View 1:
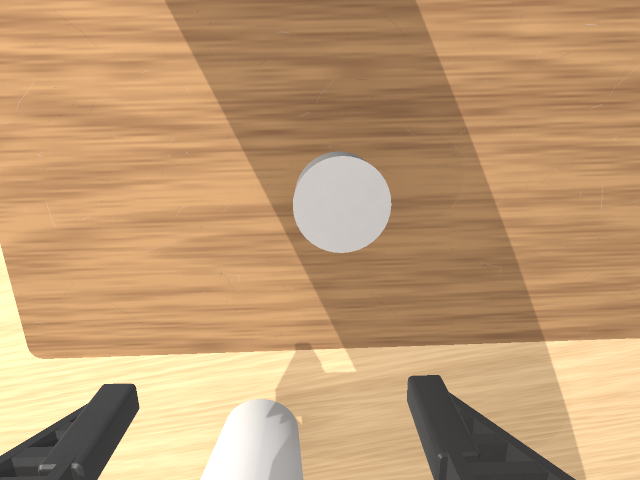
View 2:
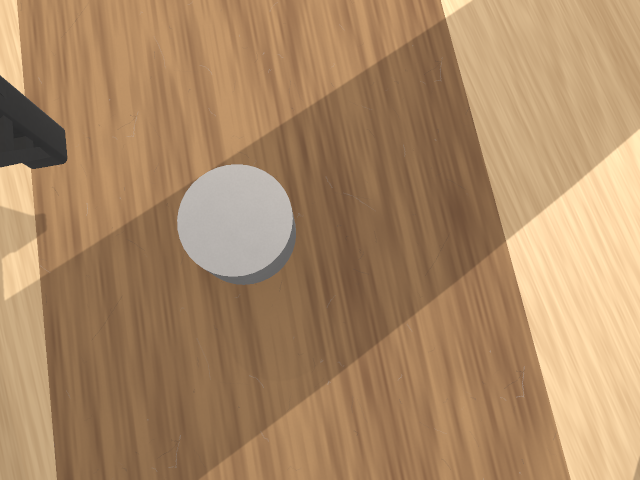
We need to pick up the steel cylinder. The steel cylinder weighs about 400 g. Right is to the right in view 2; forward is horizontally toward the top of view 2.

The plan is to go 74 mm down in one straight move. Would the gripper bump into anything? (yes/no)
no
